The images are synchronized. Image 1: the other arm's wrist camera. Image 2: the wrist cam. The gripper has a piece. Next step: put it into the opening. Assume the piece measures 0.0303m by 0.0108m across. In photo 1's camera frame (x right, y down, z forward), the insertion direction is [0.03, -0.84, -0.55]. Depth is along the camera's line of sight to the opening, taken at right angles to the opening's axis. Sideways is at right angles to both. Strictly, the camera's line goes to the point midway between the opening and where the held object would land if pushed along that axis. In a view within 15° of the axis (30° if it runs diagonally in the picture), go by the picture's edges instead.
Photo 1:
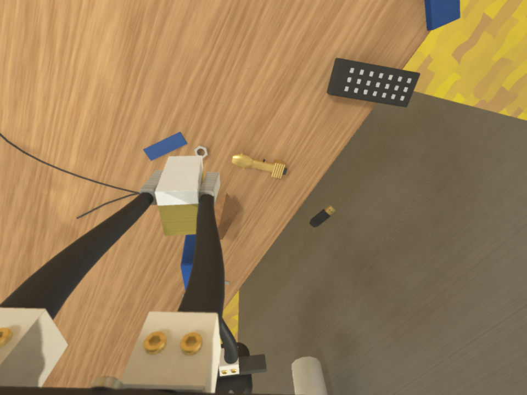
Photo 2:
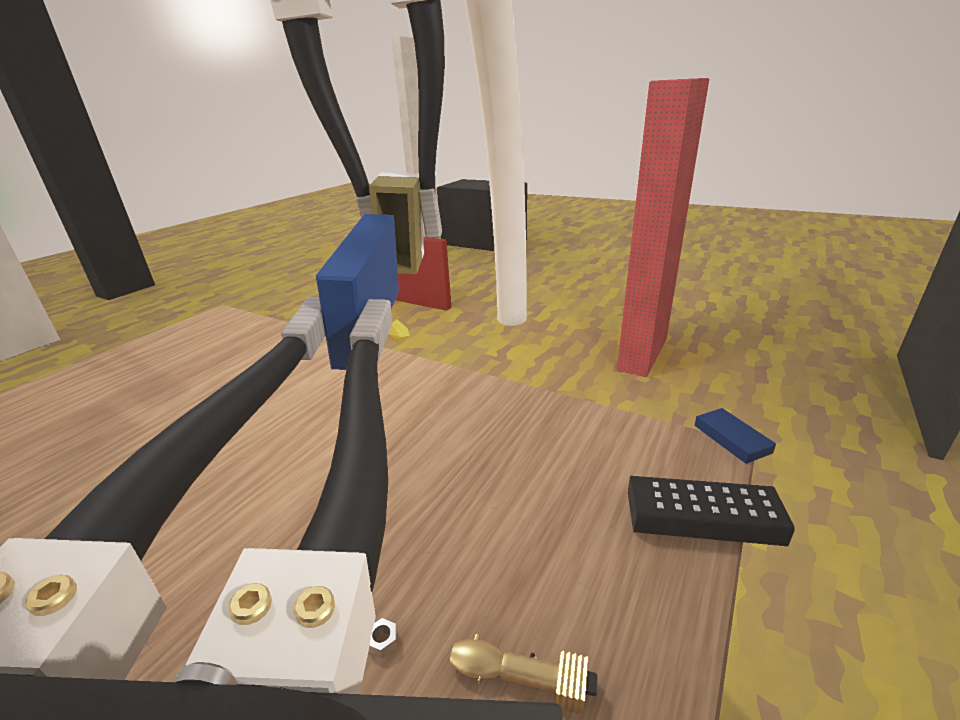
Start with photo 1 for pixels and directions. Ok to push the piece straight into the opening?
Yes. It's lined up and straight, so guide it straight in.

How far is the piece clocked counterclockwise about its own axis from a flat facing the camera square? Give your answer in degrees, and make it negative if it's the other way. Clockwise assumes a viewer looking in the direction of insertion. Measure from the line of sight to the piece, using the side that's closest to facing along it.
10.5
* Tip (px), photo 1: [192, 245]
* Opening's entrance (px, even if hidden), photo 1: [187, 212]
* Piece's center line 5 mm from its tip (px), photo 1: [193, 251]
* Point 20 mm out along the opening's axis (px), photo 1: [191, 239]
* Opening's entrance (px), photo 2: [394, 232]
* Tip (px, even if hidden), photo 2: [382, 253]
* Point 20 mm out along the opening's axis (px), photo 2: [385, 248]
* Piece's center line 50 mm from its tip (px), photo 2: [349, 313]
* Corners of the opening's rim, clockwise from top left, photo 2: [375, 192], [407, 193], [411, 268], [382, 267]
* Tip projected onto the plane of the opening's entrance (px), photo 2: [394, 232]
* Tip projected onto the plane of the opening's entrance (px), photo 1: [187, 212]

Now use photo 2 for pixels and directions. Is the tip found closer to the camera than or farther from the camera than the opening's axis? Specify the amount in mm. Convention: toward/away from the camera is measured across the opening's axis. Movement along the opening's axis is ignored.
0 mm
